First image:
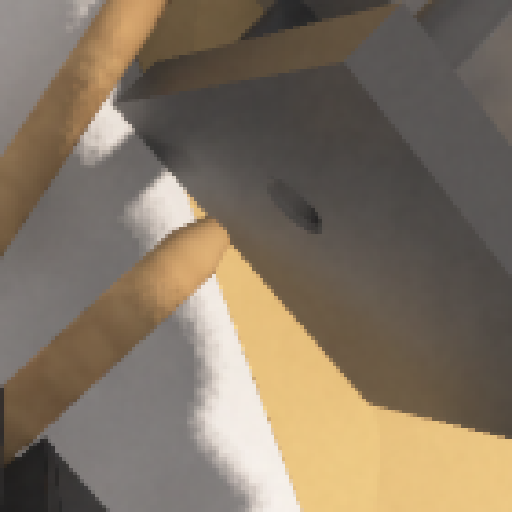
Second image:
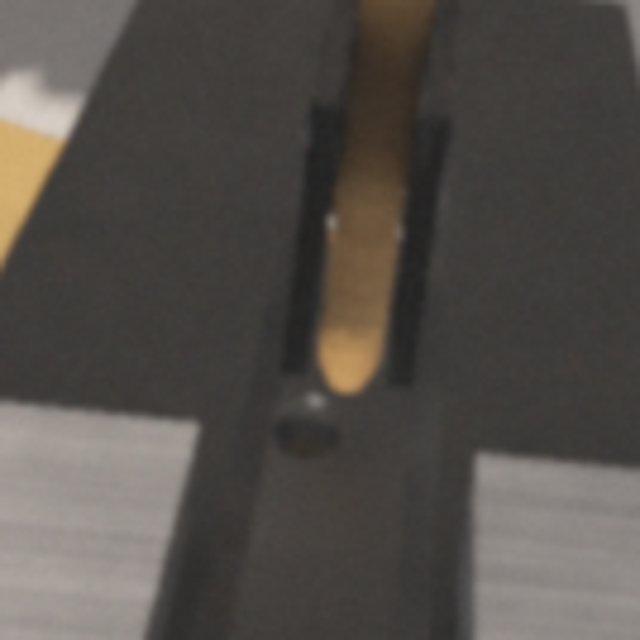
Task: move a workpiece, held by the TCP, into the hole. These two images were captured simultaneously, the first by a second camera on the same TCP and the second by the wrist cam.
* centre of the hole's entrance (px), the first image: (294, 206)
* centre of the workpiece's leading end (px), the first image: (218, 229)
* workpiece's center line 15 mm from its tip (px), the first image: (87, 348)
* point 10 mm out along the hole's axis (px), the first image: (213, 289)
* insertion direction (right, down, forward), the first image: [0.69, -0.72, 0.12]
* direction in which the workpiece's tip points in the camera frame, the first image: [0.73, -0.68, 0.10]
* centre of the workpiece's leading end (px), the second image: (346, 377)
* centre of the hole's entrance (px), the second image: (308, 426)
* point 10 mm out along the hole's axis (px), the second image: (309, 357)
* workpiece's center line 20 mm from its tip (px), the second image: (367, 216)
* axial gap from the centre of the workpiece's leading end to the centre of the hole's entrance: 6.0 mm
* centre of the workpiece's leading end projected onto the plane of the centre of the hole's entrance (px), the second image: (344, 418)
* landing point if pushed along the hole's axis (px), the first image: (266, 179)
